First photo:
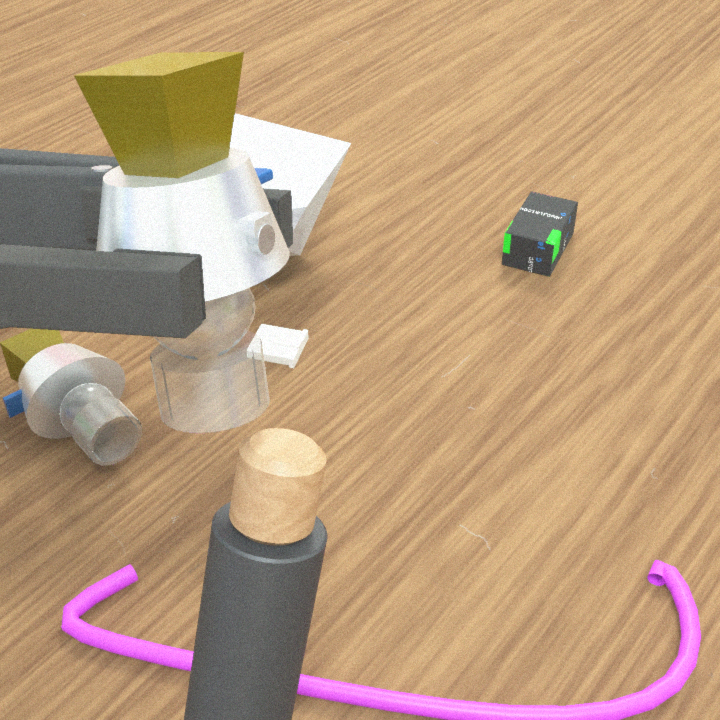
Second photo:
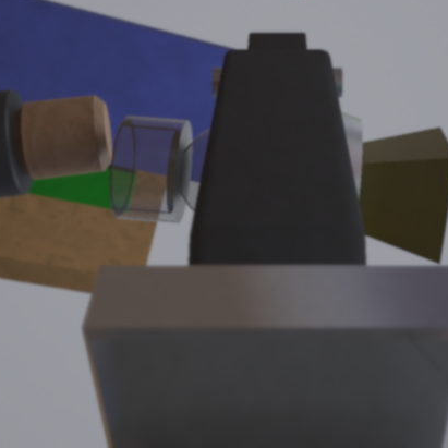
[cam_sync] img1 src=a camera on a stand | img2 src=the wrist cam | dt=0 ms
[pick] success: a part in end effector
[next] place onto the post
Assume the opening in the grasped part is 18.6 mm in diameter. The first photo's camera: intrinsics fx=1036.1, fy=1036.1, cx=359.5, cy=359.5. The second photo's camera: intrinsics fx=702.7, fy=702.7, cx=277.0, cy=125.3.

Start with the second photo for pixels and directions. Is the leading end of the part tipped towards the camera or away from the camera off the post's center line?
Away
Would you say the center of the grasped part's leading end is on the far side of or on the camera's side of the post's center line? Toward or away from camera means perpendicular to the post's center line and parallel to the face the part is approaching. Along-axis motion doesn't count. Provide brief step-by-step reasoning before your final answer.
The second photo: leading end at (123, 166), post at (108, 132)
The first photo: leading end at (215, 407), post at (284, 445)
Let g be the gap along the axis, d the offset away from the second photo's camera, and s the offset downward in the second photo
s ≈ 8.3 mm
In the second photo it looks 2.4 mm out along the axis: 1.0 g + 0.09 d = 2.4
In the first photo it looks -15.3 mm across the axis (right is positive): 0.68 d - 0.73 s = -15.3
Solving: g = 3.6 mm, d = -13.6 mm
Final answer: Camera's side
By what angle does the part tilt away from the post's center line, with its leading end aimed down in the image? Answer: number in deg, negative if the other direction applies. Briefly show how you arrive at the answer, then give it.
Leading end at (123, 166)
50 mm back along its center line: (351, 185)
If it were straight, that would be at (344, 139)
The difference has a component of 44.0 px down in the image
At about 4.47 px/mm, that's 44.0 / 4.47 = 9.8 mm
Its tail end leans asin(9.8 / 50) = 11° that way, so its leading end points up in the image
Final answer: -11
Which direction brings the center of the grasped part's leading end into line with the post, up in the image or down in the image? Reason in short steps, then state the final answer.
Leading end at (123, 166), post at (108, 132)
Gap along the axis ≈ 3.6 mm
Pushed straight on, it lands at (106, 168)
Its miss has a component of 36.2 px down in the image
Scale that way ≈ 4.38 px/mm
Offset = 36.2 / 4.38 = 8.3 mm
Final answer: Up
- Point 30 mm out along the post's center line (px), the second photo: (233, 117)
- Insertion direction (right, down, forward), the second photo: [-0.98, 0.11, -0.15]
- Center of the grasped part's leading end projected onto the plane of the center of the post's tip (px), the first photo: (213, 423)
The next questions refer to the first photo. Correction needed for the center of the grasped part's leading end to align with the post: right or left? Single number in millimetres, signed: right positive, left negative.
15.1
